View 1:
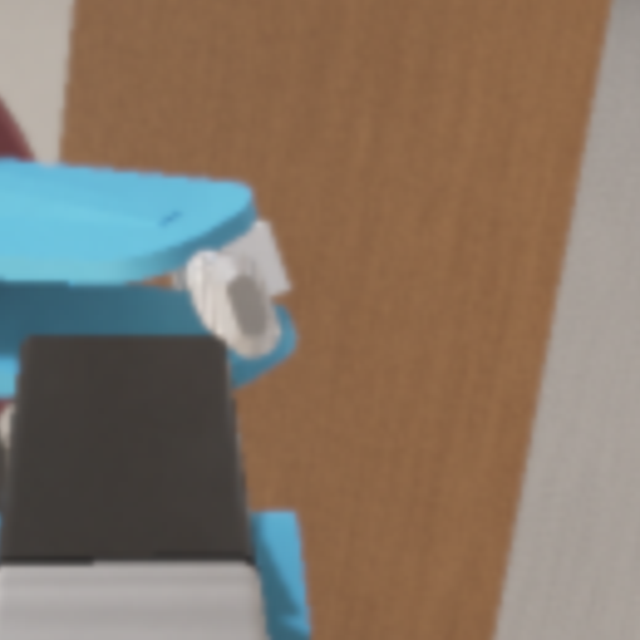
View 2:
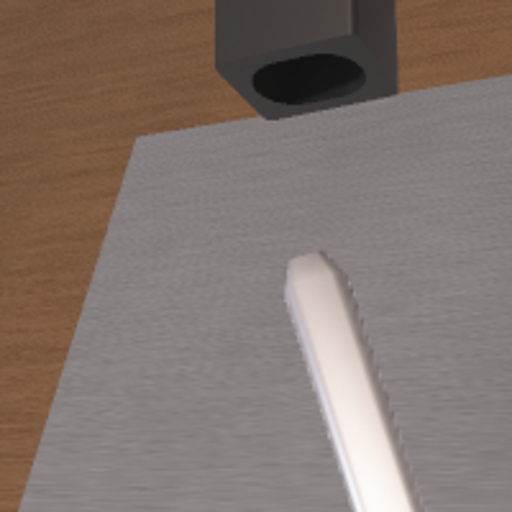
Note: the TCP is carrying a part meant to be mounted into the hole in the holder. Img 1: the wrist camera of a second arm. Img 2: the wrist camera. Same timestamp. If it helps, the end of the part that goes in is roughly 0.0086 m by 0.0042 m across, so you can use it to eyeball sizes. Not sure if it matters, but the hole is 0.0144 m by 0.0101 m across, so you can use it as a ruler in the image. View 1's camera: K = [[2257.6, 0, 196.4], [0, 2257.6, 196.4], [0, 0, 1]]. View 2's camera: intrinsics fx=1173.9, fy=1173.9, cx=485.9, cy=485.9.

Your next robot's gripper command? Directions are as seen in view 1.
Tilt the part's tail end 17° toward the viewer, pivoting on its leading end. Roll it 18° anticlockwise, as seen from its tail end. Shift the part 10 mm to the left and 4 mm away from the viewer. Then guide it straight in.
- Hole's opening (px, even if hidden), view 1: [124, 461]
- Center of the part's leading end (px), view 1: [247, 306]
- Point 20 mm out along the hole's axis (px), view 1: [124, 364]
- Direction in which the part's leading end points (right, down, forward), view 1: [0.04, -0.02, -1.00]
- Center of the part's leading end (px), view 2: [307, 259]
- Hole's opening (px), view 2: [308, 80]
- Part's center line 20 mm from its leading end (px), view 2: [351, 396]
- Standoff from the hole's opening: 19 mm
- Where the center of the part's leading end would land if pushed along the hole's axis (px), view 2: [305, 124]
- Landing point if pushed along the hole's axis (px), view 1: [262, 392]
